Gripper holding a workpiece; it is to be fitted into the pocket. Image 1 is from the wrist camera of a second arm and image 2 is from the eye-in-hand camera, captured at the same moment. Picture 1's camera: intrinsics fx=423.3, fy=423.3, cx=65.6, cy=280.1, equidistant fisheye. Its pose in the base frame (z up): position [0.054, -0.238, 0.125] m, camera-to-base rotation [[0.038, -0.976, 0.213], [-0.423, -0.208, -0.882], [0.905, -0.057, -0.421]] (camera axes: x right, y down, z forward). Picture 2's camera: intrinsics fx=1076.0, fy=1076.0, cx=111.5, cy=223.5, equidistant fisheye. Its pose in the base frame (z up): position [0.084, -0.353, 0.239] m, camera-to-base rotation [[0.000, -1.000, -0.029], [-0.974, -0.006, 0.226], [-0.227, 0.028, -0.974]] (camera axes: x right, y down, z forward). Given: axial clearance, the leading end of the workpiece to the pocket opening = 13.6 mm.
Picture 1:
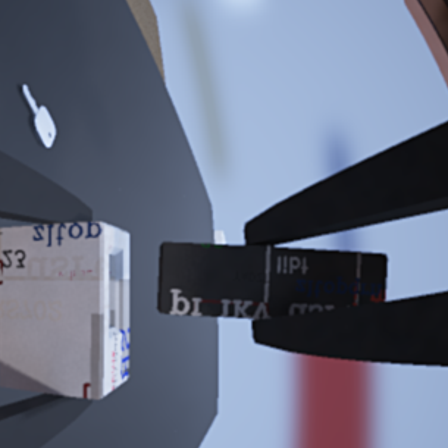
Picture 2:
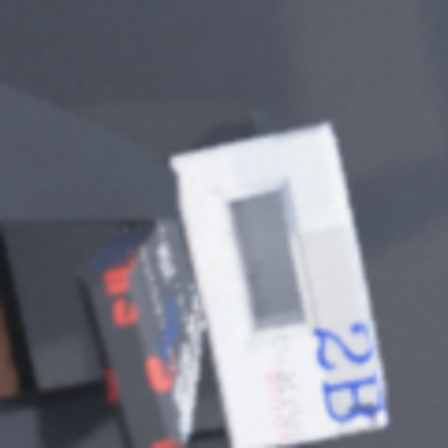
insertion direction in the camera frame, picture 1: [-0.90, 0.00, 0.43]
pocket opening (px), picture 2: (263,263)
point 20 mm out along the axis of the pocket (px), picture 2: (249,284)
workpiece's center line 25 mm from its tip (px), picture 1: (270,282)
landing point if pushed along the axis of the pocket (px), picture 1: (102,277)
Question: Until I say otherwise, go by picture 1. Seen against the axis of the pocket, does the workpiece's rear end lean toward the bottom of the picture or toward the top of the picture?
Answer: down
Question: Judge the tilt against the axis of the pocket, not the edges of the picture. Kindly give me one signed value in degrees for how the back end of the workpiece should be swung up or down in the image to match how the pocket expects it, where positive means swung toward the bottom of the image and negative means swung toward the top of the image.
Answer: -3°
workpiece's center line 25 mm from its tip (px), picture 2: (155,301)
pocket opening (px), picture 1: (116,291)
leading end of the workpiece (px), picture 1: (159,277)
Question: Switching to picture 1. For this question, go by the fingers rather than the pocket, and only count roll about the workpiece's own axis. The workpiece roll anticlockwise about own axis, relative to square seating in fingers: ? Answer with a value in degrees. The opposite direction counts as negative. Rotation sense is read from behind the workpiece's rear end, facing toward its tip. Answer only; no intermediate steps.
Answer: 14
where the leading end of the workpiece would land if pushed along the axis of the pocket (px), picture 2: (185,253)
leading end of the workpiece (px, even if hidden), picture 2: (169,265)
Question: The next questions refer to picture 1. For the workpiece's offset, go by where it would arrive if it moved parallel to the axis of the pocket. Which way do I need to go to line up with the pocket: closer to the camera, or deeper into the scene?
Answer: Deeper into the scene.
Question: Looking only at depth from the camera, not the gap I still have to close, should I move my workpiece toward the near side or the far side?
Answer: Toward the far side.
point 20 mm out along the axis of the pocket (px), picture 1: (193,292)
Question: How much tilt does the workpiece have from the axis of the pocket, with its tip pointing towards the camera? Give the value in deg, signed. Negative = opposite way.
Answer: 6
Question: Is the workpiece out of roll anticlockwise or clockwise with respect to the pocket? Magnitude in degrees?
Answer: 2° anticlockwise
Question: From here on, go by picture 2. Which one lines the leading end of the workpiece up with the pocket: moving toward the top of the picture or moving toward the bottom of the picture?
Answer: down
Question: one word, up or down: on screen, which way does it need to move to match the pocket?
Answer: down
